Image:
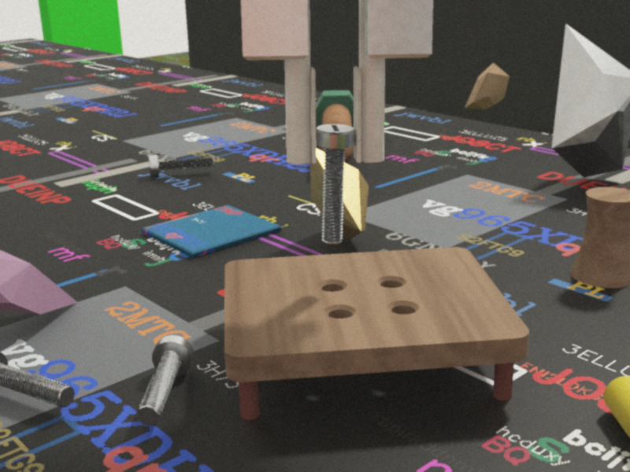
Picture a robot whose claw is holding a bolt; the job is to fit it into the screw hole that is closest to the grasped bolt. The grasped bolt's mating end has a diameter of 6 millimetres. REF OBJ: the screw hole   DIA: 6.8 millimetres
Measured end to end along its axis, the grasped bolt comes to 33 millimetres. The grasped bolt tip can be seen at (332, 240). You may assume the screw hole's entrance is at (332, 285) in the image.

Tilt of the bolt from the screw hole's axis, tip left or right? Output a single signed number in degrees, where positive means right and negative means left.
-2
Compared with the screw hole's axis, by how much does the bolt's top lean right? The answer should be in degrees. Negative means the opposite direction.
2
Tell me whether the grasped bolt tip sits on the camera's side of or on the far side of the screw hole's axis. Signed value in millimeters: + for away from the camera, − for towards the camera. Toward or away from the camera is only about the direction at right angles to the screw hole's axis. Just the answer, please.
0.3
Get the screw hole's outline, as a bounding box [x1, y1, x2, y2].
[321, 280, 343, 290]
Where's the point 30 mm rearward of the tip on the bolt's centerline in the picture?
(335, 139)
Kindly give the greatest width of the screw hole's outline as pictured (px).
23 px
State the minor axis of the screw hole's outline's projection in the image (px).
9 px
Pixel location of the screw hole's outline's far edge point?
(332, 280)
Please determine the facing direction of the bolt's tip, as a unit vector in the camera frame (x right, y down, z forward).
[-0.02, 0.94, 0.35]
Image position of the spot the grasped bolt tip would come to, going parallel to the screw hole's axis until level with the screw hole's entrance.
(332, 285)
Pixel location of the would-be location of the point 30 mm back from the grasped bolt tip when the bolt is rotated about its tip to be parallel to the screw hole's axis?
(330, 140)
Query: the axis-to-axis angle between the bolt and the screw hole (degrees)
2°
